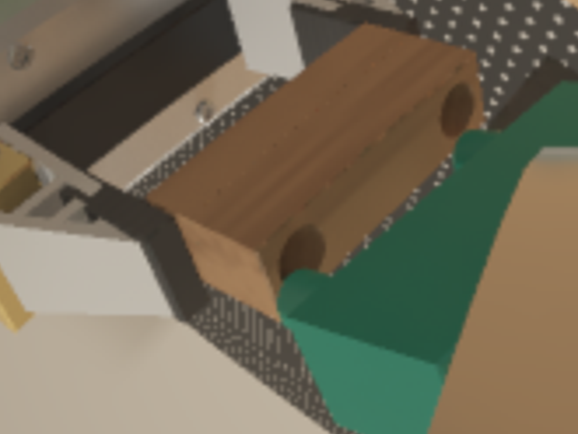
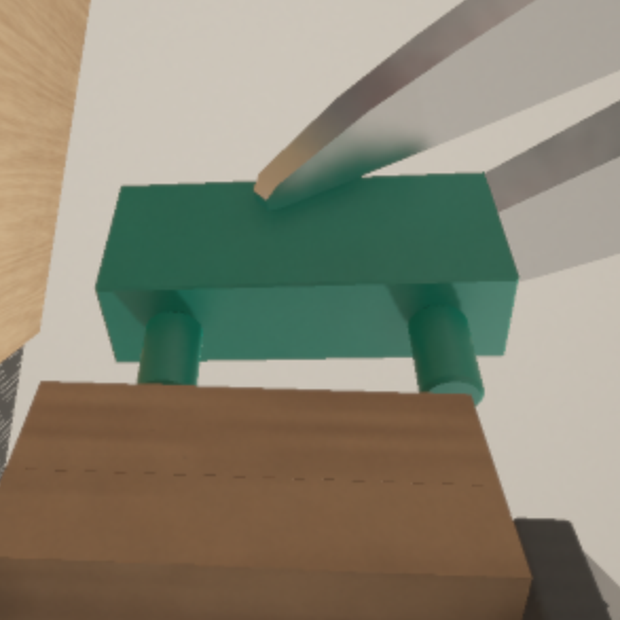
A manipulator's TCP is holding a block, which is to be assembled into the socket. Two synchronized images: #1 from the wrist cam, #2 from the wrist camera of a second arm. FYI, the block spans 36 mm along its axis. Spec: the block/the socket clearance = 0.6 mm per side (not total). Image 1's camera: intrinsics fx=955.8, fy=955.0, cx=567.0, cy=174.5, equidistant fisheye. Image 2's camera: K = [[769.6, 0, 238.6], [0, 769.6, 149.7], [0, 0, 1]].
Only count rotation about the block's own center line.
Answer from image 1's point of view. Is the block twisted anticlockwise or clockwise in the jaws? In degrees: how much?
Anticlockwise, 6°
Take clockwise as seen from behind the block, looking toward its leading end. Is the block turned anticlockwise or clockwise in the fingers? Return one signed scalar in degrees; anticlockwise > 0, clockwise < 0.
6
